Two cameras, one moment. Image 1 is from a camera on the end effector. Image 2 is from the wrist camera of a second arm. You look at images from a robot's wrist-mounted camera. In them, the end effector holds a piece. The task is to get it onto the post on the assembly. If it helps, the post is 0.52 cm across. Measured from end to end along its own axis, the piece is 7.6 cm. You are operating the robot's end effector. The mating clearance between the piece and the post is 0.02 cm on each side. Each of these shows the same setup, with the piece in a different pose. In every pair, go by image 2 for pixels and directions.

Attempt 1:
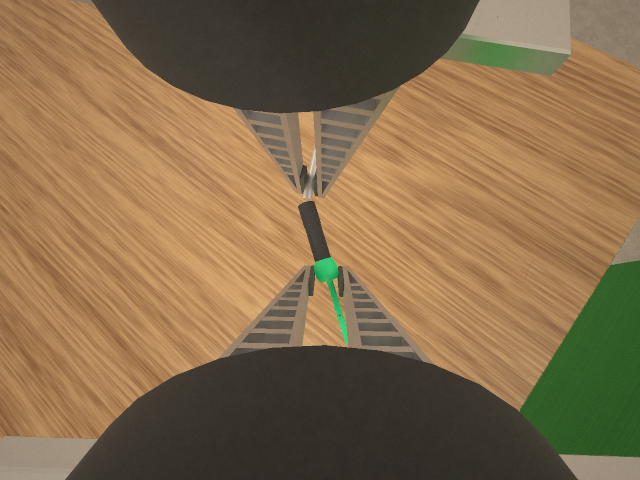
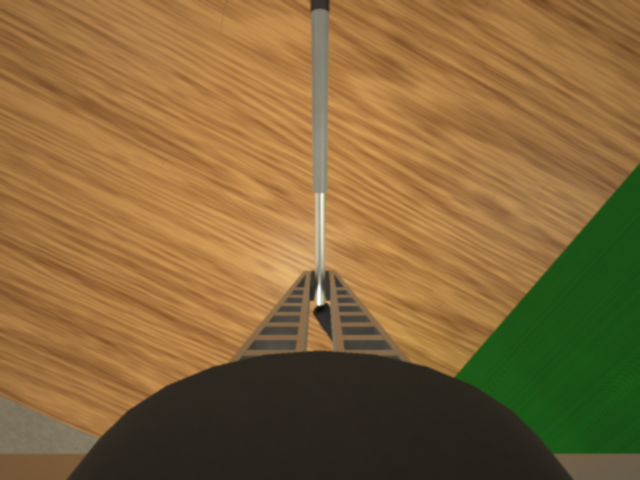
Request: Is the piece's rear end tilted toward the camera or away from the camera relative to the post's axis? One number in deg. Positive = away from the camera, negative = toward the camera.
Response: 1.9
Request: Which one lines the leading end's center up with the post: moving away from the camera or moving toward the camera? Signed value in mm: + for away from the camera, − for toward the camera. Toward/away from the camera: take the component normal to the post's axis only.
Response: 1.1
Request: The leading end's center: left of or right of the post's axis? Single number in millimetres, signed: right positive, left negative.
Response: 0.3

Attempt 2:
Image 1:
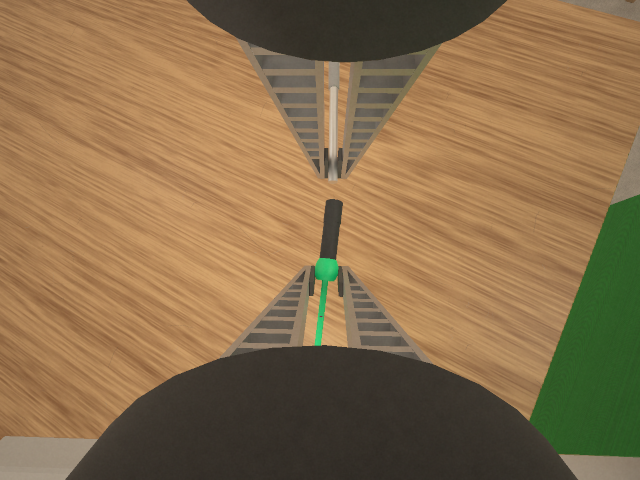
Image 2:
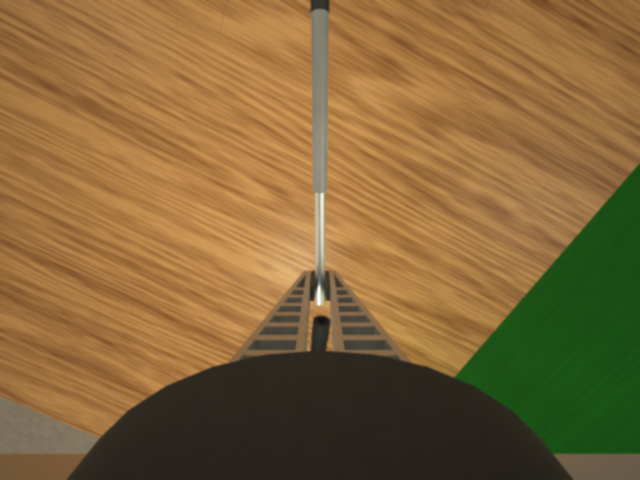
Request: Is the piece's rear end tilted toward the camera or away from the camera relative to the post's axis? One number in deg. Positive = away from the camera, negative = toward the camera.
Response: 0.0
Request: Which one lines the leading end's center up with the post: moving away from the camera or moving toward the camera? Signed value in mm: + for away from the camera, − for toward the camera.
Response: -0.4
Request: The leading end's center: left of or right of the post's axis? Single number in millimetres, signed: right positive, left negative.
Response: 1.0

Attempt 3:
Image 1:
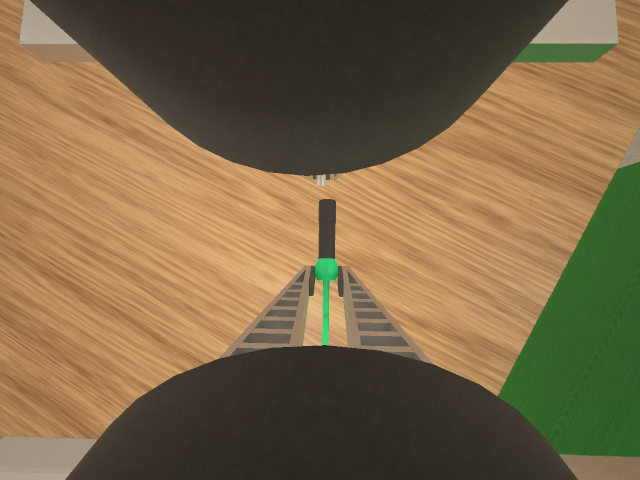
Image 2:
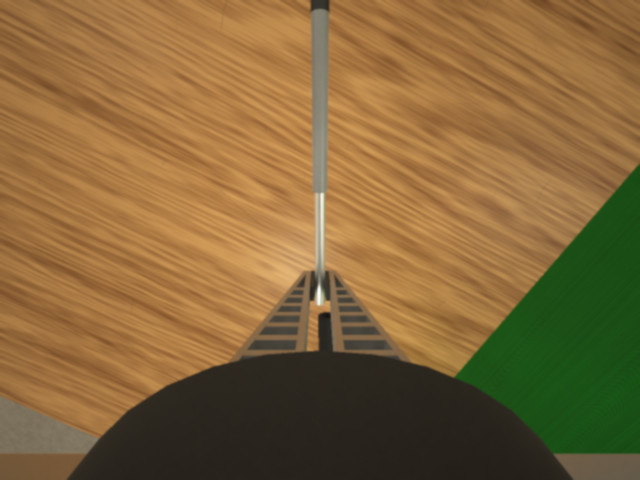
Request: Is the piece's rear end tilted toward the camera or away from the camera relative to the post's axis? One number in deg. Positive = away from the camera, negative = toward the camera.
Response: -9.2
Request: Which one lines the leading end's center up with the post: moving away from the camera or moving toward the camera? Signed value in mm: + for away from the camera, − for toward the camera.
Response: -0.3
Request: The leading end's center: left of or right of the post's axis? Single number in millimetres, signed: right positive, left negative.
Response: 3.7
